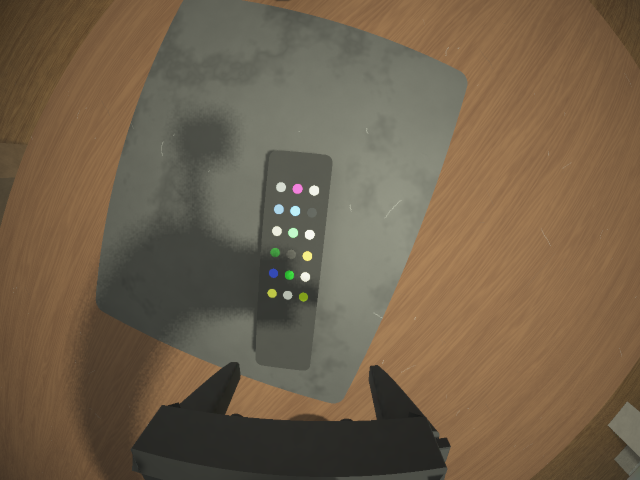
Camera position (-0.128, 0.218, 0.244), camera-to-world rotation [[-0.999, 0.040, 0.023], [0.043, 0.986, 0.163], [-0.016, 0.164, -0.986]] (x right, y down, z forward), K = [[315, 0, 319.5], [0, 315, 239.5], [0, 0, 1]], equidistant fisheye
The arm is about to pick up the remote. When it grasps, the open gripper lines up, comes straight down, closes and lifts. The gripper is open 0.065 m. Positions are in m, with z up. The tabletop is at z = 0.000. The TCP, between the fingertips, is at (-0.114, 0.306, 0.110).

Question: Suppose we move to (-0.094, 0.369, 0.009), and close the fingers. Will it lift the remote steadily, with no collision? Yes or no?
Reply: No

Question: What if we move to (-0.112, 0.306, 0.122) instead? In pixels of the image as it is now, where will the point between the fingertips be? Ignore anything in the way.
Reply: (296, 386)

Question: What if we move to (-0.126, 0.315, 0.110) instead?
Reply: (327, 386)

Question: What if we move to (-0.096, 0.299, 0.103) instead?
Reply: (267, 354)

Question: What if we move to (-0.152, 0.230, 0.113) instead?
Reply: (381, 215)

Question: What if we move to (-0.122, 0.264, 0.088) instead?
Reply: (315, 280)

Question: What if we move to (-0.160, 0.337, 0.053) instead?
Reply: (376, 361)

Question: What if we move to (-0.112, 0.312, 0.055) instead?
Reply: (306, 334)

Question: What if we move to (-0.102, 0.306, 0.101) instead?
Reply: (280, 364)
